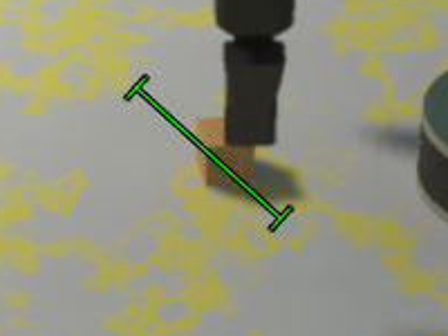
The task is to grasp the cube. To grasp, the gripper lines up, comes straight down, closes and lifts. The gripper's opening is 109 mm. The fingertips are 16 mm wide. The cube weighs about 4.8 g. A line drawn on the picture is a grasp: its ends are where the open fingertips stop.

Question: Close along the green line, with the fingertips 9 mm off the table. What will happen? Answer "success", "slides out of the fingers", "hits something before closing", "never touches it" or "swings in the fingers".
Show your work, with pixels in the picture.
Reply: Open fingertips: (136, 87) and (280, 218)
Way in: clear.
The fingers overlap it by 11 mm from their tips.
Width at the pads: 23 mm
Once gripped, the pads press on it about 5° from head-on.
Weight: about 4.8 g
Center of mass: (224, 150), 6 mm horizontally from the middle of where it's gripped
The pads can hold that.
Answer: success
